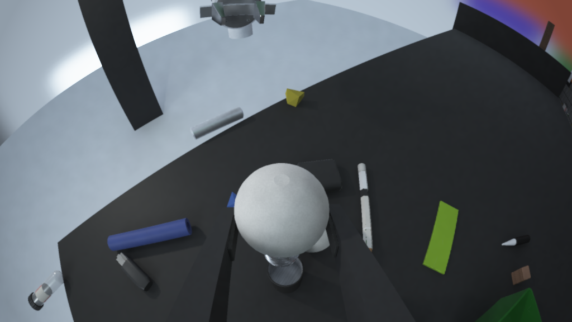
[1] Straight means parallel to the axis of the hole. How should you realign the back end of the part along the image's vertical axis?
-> Tilt it down
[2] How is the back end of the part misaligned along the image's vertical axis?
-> Tilted up
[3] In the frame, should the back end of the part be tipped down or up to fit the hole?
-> down
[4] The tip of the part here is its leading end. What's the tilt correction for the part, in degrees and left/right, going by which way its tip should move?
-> 2.0° right
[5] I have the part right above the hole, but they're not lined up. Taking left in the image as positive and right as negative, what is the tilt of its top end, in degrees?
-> -2.0°
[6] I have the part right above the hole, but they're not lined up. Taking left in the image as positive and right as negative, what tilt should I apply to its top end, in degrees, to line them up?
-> 2.0°
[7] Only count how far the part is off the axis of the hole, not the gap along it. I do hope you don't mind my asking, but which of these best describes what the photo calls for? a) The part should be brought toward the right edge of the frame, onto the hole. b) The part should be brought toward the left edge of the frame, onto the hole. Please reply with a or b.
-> a
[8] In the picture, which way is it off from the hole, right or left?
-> left
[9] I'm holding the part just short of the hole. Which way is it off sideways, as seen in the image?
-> Left.
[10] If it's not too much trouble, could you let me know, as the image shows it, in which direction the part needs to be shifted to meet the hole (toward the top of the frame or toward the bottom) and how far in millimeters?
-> Toward the bottom of the frame, 9.1 mm
